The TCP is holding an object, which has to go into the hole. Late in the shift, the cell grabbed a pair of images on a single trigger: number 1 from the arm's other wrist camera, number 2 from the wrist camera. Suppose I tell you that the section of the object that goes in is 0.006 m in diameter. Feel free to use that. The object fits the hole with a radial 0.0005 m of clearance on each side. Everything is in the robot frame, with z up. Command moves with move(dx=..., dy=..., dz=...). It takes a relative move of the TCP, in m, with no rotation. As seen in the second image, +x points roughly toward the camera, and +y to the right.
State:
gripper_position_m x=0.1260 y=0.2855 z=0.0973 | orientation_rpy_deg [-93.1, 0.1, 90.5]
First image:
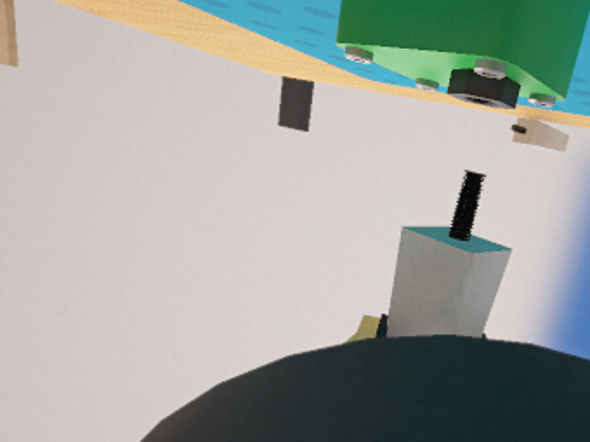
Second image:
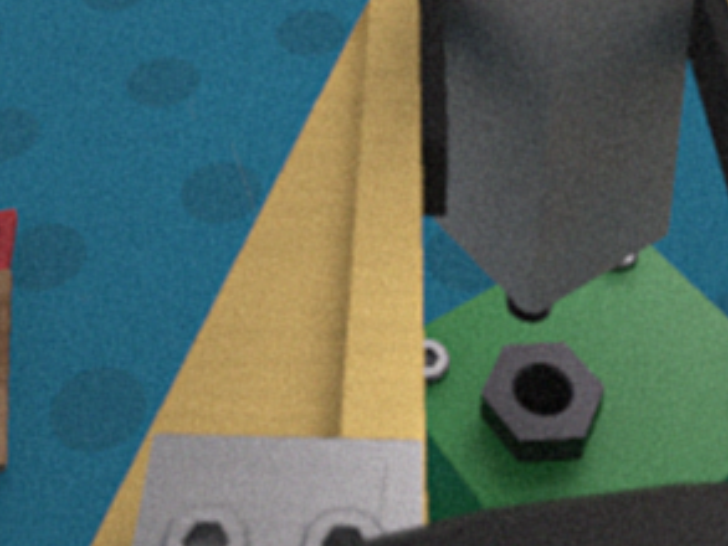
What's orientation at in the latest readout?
[-93.1, 0.1, 90.5]

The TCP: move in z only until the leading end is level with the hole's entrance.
move(dx=0.0000, dy=0.0000, dz=-0.0153)
